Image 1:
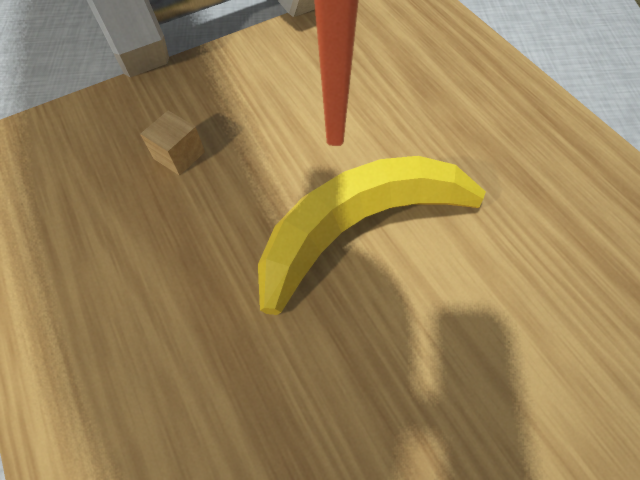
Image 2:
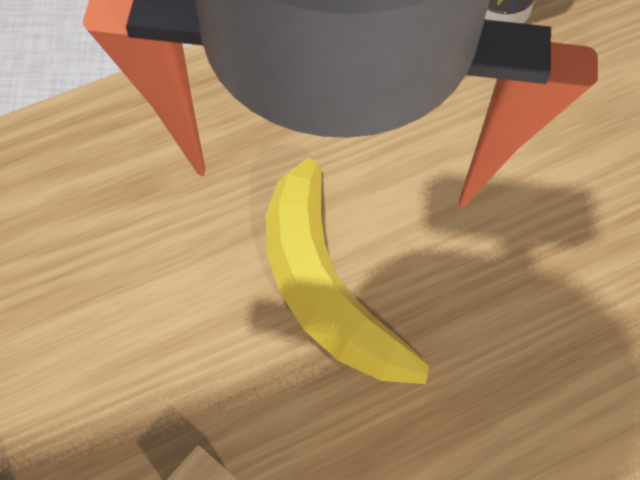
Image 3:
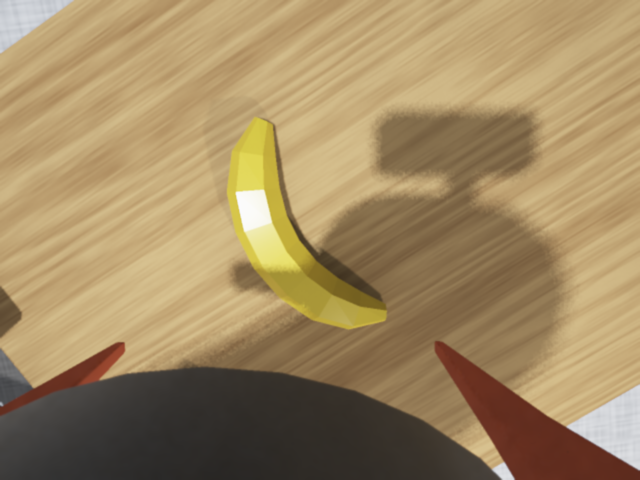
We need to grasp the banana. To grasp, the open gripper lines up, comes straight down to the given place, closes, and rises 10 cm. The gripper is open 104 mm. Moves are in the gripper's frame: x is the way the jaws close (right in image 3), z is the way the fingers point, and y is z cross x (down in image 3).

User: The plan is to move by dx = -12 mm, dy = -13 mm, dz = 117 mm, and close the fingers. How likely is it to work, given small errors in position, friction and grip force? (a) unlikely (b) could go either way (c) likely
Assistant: b

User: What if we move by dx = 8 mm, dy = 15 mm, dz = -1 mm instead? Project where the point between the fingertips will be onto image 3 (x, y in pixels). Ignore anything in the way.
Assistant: [303, 389]

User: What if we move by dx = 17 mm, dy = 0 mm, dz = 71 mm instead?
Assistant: [324, 288]
